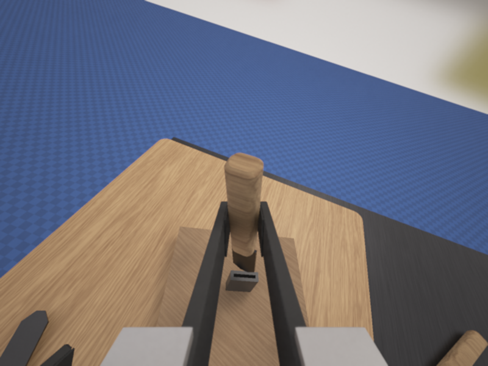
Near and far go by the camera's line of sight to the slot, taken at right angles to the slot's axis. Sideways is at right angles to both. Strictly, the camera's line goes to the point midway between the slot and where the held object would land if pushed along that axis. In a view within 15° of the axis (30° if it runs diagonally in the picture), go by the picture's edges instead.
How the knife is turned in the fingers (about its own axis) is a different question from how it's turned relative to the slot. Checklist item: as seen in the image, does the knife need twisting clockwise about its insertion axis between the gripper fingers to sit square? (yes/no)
No
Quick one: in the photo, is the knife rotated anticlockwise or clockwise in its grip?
It's rotated clockwise in its grip.
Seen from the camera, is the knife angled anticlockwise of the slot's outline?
No
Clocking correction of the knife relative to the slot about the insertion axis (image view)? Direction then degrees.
CCW 24.6 deg
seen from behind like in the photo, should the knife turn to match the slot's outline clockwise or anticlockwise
anticlockwise
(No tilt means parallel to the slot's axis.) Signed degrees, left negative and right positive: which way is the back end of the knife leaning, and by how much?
-10.2°
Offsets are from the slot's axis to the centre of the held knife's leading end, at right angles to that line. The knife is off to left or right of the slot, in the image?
Left
